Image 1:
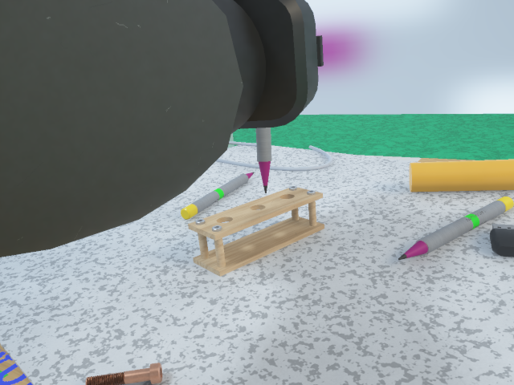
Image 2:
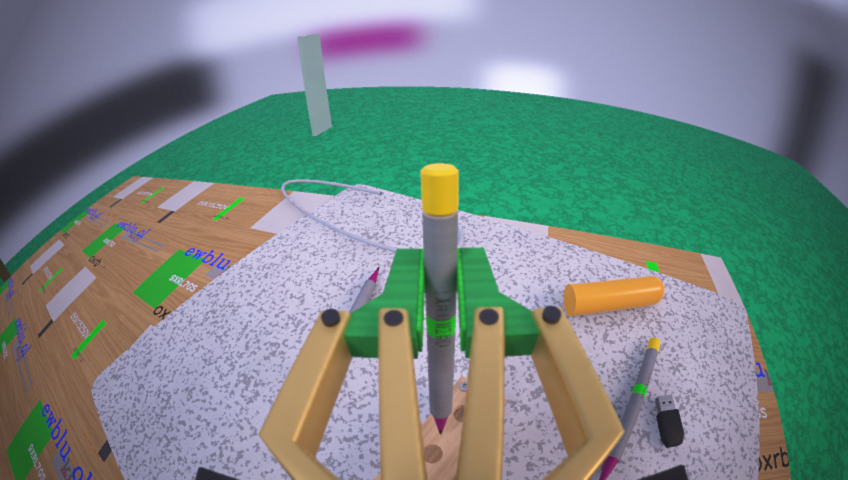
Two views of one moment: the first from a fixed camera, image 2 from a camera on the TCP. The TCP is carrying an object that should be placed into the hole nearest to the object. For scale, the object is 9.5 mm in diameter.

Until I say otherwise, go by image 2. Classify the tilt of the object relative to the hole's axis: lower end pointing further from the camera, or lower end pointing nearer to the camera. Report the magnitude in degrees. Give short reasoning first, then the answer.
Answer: If it were straight, the object would be seen about 20° from end-on
It's seen about 30° from end-on
Its rear end leans 30 - 20 = 10° further from the camera, so its lower end points nearer to the camera
Answer: 10° nearer
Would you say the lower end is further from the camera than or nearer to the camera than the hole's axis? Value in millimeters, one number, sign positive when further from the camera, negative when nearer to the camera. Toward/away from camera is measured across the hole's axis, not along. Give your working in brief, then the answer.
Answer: Image 2: lower end at (440, 433), hole at (432, 453)
Image 1: lower end at (265, 193), hole at (257, 207)
Let g be the gap along the axis, d the offset away from image 2's camera, and s the offset to the right in image 2
s ≈ 4.4 mm
In image 2 it looks 9.5 mm out along the axis: 0.28 g + 0.96 d - 0.04 s = 9.5
In image 1 it looks 8.8 mm out along the axis: 0.94 g + 0.32 d - 0.08 s = 8.8
Solving: g = 7.0 mm, d = 8.0 mm
Answer: 8.0
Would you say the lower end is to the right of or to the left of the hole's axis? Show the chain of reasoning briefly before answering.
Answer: Lower end at (440, 433), hole at (432, 453)
Gap along the axis ≈ 6.9 mm
Pushed straight in, it lands at (440, 438)
Its miss has a component of 9.2 px to the right
Scale that way ≈ 2.1 px/mm
Offset = 9.2 / 2.1 = 4.4 mm
Answer: right
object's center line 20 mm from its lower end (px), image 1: (264, 162)
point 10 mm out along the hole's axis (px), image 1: (256, 192)
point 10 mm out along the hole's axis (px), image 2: (431, 447)
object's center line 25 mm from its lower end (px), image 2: (440, 404)
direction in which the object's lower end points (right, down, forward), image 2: [0.03, 0.89, 0.45]
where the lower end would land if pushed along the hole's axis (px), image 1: (266, 203)
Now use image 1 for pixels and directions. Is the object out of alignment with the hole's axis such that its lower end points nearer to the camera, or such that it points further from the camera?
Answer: nearer
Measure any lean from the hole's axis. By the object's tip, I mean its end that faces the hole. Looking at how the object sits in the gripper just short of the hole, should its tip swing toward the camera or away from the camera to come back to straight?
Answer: Its tip should swing 9° away from the camera.
